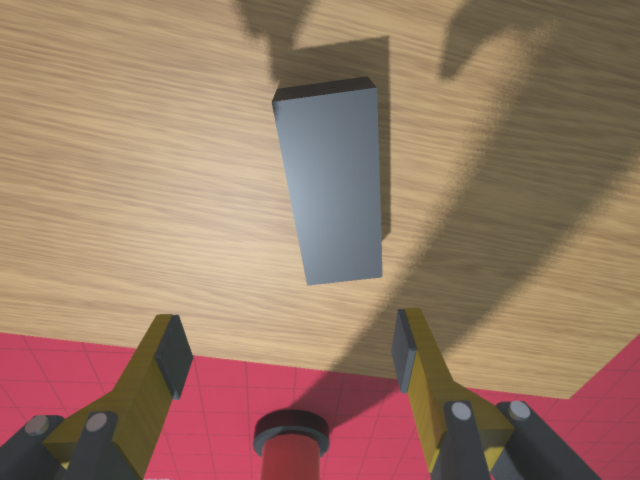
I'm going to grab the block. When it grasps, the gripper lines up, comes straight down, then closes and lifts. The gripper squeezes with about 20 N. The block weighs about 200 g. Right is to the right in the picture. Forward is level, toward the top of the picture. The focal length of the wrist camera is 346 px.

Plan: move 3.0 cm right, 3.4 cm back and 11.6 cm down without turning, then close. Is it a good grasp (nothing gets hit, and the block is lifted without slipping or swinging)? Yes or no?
Yes
